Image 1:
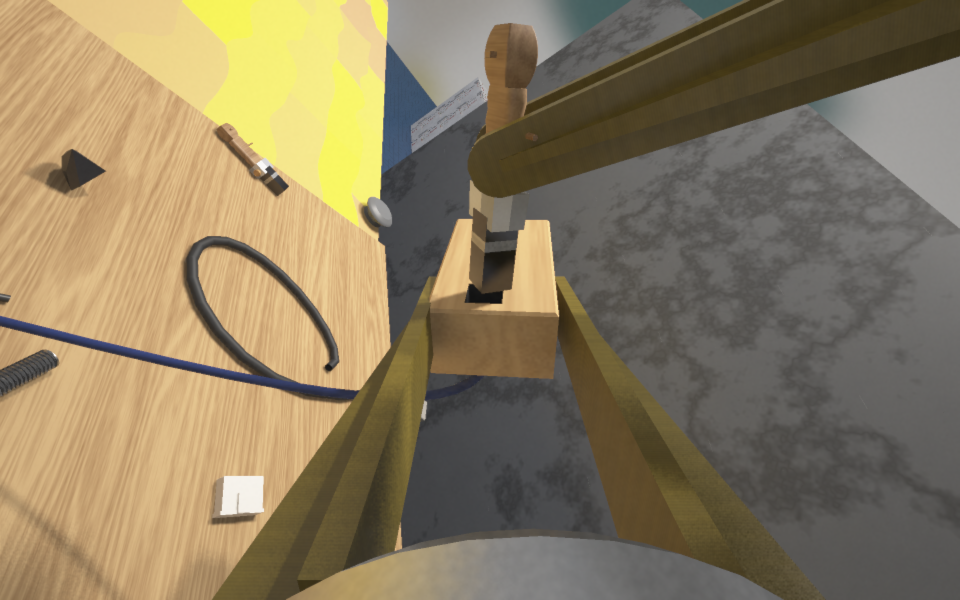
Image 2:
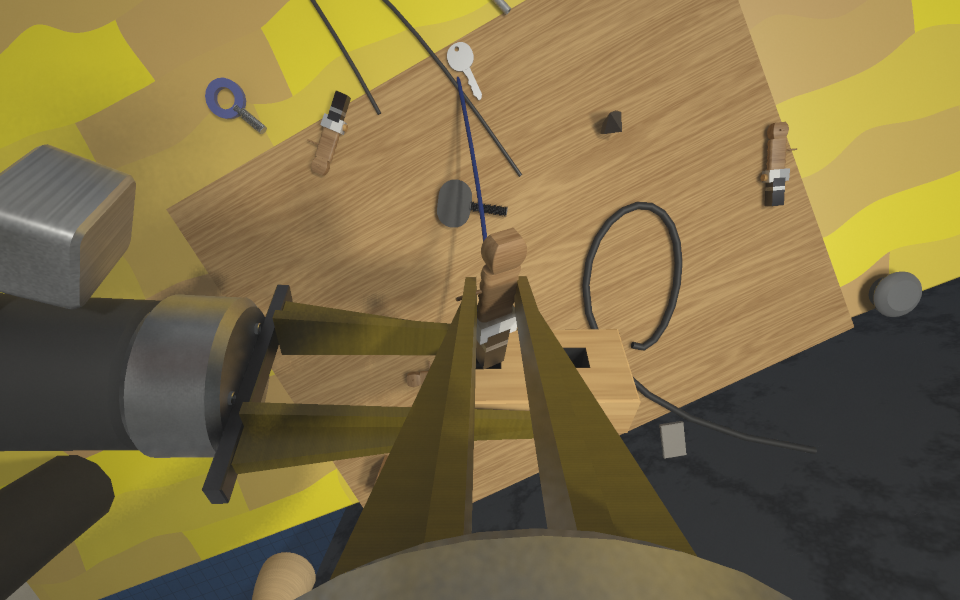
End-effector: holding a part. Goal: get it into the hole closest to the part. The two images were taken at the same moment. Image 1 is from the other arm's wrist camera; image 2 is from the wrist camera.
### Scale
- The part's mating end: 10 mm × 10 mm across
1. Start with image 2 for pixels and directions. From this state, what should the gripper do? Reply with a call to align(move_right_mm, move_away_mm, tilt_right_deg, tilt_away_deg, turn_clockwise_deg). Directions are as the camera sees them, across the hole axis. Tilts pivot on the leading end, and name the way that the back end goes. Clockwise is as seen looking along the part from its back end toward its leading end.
align(0.1, 1.6, -5, 5, 28)

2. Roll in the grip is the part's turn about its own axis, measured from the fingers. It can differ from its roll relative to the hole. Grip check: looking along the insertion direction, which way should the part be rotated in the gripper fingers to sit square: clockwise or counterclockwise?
Clockwise

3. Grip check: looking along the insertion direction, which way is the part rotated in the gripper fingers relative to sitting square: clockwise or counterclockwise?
Counterclockwise
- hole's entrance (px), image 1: (484, 293)
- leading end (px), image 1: (489, 284)
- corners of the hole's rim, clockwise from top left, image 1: (468, 283), (504, 284), (502, 304), (464, 302)
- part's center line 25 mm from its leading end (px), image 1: (497, 204)
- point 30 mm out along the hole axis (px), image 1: (483, 200)
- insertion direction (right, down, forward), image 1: [0.02, 0.84, 0.54]
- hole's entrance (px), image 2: (488, 358)
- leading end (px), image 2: (487, 356)
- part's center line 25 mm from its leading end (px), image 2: (493, 320)
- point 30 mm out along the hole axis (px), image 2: (487, 310)
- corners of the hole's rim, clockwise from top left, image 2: (475, 348), (500, 348), (501, 369), (475, 369)
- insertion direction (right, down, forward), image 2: [0.02, 0.72, 0.69]
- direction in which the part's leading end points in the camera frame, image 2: [-0.07, 0.66, 0.75]
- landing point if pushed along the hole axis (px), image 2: (487, 361)
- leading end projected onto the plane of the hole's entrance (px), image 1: (489, 293)

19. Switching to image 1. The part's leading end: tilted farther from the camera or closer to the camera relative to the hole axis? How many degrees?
4.7 degrees closer

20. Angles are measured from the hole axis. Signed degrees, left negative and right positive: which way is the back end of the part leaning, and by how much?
+5.2°

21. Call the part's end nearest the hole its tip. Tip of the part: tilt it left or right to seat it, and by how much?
Right by 5.2°
